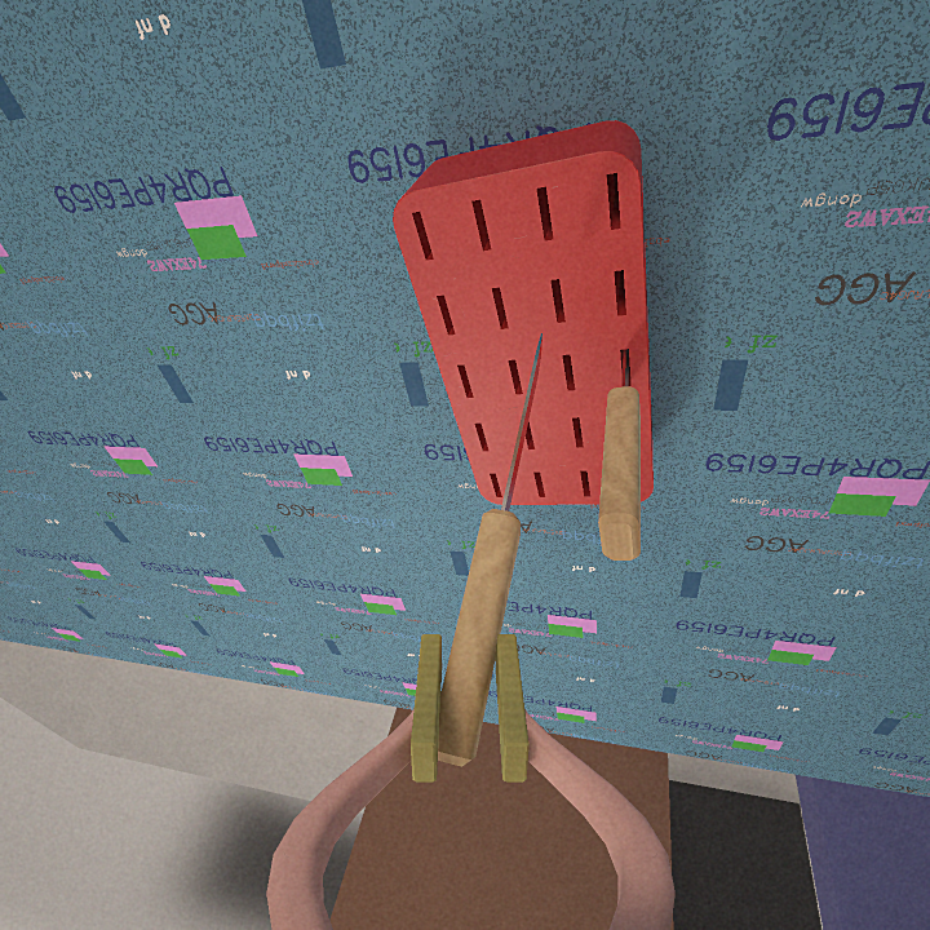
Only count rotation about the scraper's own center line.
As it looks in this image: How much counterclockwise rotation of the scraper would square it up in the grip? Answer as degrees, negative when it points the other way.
-5

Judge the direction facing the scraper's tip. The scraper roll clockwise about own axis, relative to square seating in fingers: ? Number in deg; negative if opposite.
5
